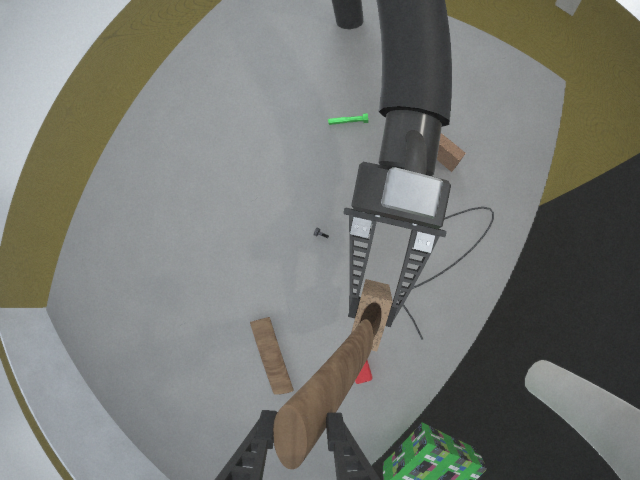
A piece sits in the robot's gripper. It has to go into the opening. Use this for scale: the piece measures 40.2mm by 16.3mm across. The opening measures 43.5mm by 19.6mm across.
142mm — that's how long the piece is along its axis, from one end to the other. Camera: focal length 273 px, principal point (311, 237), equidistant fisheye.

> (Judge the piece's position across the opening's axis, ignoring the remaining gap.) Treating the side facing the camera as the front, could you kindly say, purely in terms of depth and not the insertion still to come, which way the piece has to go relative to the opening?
Toward the front

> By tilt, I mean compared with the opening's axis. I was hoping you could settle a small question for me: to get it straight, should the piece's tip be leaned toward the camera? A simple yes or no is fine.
Yes

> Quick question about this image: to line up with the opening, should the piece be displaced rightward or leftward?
It should be displaced rightward.

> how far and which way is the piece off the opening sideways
3.2 mm left

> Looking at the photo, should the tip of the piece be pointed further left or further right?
It should be pointed further left.

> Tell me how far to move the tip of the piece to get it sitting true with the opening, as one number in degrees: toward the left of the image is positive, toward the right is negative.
10°

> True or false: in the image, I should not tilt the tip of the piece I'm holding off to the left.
False

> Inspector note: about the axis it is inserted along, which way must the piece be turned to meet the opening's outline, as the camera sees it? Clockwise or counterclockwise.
clockwise

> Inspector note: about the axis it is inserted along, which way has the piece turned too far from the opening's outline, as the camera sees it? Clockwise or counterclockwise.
counterclockwise

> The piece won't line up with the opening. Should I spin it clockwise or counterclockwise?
Spin it 10° clockwise.
